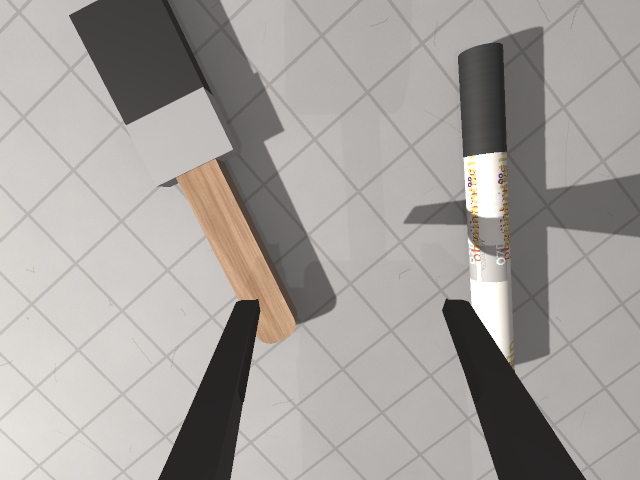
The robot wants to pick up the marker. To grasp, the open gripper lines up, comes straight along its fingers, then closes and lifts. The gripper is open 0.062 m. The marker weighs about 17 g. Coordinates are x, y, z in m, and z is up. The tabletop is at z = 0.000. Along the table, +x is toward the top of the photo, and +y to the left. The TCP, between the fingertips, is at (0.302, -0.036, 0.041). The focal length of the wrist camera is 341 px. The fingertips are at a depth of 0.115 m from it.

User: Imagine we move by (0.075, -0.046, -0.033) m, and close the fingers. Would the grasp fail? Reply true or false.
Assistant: false

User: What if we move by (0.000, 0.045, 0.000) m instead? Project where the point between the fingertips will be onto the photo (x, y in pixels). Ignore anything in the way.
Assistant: (217, 304)

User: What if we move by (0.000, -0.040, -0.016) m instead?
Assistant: (451, 290)
